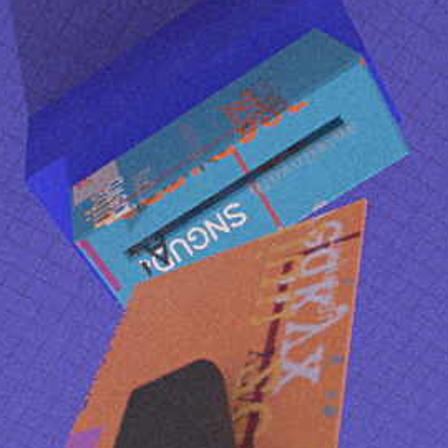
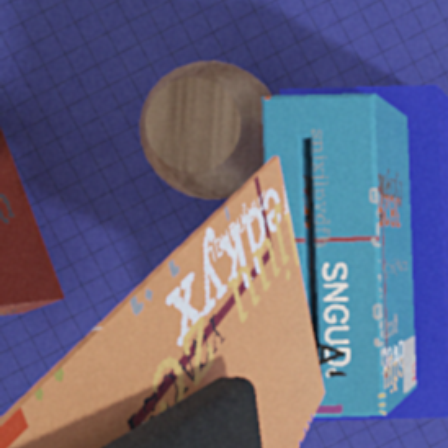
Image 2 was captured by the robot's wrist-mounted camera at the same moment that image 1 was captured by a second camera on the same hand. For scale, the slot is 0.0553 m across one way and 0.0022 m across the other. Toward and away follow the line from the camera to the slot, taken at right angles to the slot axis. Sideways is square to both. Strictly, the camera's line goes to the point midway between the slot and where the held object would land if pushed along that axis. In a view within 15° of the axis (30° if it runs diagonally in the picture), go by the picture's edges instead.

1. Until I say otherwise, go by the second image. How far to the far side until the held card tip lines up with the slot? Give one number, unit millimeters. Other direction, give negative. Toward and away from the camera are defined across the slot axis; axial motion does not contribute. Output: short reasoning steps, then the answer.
The second image: leading end at (301, 282), slot at (309, 260)
The first image: leading end at (242, 245), slot at (233, 188)
Let g be the gap along the axis, d the offset away from the second image's camera, and s the offset downward in the second image
s ≈ 4.6 mm
In the second image it looks 2.0 mm out along the axis: 0.31 g + 0.95 d - 0.04 s = 2.0
In the first image it looks 10.9 mm out along the axis: 0.38 g - 0.92 d + 0.1 s = 10.9
Solving: g = 18.5 mm, d = -3.7 mm
Answer: +3.7
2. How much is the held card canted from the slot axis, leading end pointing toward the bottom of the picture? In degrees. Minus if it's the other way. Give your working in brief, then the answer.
Leading end at (301, 282)
30 mm back along its center line: (248, 363)
If it were straight, that would be at (239, 292)
The difference has a component of 72.9 px toward the bottom of the picture
At about 5.92 px/mm, that's 72.9 / 5.92 = 12.3 mm
Its rear end leans asin(12.3 / 30) = 24° that way, so its leading end points toward the top of the picture
Answer: -24
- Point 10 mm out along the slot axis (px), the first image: (242, 204)
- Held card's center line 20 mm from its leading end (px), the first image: (224, 306)
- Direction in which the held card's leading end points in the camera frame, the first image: [0.26, -0.61, 0.75]
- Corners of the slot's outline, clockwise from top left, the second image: (300, 138), (310, 138), (318, 380), (309, 380)
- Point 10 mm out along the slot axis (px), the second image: (294, 261)
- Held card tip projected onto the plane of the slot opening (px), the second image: (328, 278)
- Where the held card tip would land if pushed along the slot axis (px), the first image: (225, 214)
